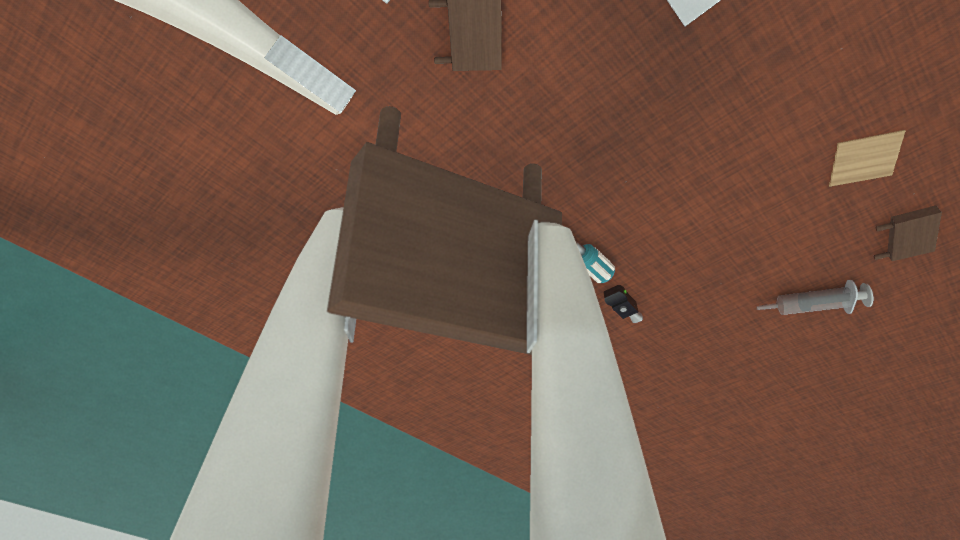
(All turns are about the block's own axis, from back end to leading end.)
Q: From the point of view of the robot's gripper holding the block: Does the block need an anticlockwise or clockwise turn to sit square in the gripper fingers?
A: Anticlockwise

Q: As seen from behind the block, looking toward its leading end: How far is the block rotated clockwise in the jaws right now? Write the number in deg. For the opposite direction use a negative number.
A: +27

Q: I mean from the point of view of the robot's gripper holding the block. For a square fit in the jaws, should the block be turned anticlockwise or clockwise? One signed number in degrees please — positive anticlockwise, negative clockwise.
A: +27

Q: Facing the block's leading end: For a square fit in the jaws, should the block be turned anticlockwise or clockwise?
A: Clockwise
